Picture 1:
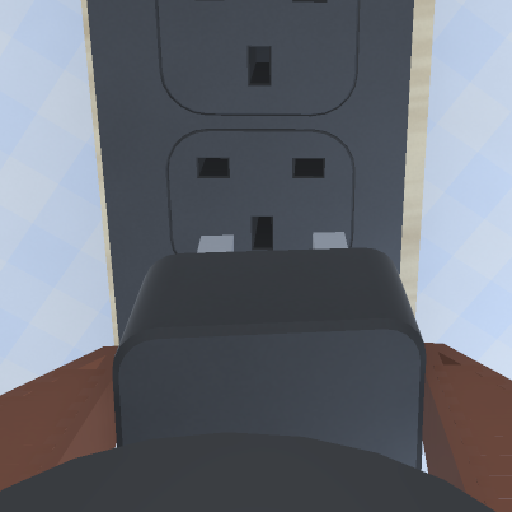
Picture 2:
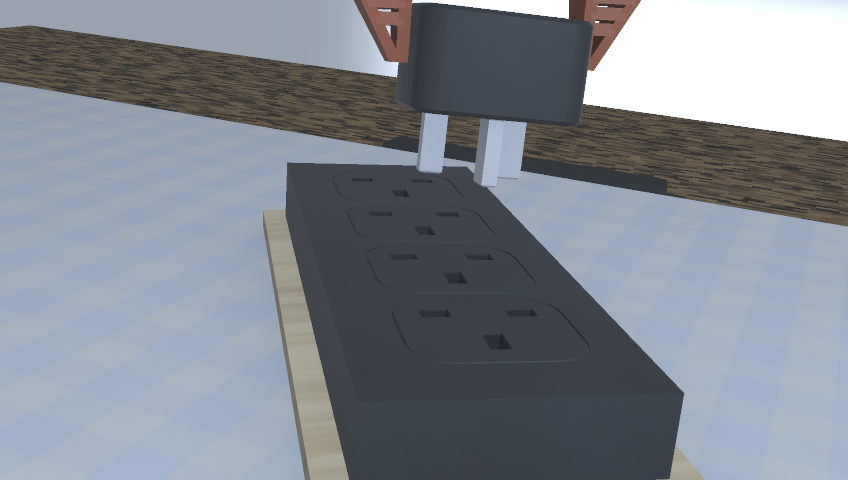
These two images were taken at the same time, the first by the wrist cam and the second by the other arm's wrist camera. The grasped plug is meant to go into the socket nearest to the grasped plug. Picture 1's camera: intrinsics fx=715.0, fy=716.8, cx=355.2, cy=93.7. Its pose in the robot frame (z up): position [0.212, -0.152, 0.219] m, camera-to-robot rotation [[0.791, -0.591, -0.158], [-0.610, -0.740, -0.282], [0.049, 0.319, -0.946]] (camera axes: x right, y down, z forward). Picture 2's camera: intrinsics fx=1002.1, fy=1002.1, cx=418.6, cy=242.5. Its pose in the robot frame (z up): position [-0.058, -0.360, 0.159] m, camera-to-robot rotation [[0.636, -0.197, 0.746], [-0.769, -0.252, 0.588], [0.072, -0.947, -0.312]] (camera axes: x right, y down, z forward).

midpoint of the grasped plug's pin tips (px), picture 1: [273, 285]
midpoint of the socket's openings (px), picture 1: [261, 204]
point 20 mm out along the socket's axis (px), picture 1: [254, 249]
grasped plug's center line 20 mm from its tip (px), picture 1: [273, 339]
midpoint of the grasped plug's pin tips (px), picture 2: [476, 180]
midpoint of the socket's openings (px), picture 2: [448, 268]
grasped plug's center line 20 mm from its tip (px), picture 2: [486, 104]
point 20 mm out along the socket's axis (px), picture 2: [455, 198]
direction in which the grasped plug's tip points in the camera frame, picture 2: [-0.11, 0.97, 0.20]
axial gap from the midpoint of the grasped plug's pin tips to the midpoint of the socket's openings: 26.3 mm
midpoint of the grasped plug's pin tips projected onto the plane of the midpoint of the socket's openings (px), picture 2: [468, 273]
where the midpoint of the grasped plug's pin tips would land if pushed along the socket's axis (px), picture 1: [280, 222]
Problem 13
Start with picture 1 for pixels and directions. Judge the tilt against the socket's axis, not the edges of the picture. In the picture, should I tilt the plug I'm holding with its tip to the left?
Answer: No
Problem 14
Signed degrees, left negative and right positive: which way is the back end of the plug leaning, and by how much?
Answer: +3°
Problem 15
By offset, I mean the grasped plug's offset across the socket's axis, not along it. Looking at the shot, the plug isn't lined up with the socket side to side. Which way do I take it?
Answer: Left
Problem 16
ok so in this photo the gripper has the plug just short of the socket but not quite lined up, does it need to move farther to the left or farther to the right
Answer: farther to the left
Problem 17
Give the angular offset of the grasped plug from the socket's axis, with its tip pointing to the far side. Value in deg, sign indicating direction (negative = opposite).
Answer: 7
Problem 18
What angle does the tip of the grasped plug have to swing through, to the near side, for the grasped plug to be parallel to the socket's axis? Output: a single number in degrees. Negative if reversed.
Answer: 7
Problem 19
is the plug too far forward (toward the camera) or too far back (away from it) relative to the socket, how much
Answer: too far back, 4.1 mm
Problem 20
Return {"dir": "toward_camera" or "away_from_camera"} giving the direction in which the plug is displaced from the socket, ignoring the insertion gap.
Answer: {"dir": "away_from_camera"}
